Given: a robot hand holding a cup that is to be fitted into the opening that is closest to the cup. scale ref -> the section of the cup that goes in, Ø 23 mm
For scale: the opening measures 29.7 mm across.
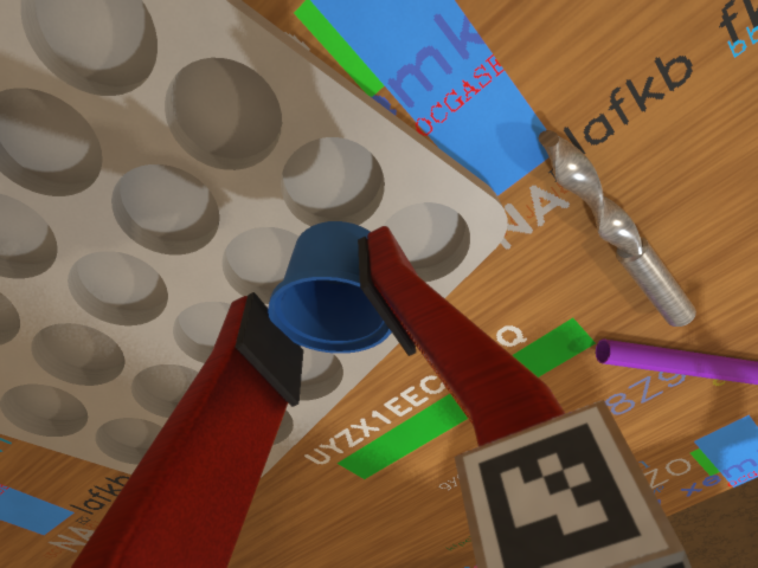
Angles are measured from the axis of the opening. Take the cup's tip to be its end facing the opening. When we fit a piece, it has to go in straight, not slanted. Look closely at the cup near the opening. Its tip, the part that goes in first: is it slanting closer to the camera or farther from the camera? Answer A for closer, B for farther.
A
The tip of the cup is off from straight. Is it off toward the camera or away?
toward
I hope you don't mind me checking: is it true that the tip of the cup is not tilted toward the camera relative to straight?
No
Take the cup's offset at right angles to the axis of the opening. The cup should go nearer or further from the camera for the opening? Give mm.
Nearer, 5 mm.
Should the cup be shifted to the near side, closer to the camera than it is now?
Yes
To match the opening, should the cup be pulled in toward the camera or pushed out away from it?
Pulled in
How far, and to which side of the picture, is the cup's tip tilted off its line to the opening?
7° to the right
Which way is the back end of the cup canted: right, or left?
It's canted left.
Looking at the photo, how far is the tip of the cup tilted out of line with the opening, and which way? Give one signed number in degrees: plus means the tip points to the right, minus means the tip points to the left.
7°
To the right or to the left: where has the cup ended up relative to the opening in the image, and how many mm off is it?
To the right, 1 mm
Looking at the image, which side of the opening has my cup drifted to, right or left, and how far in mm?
Right, 1 mm
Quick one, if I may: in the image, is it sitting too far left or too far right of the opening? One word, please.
right
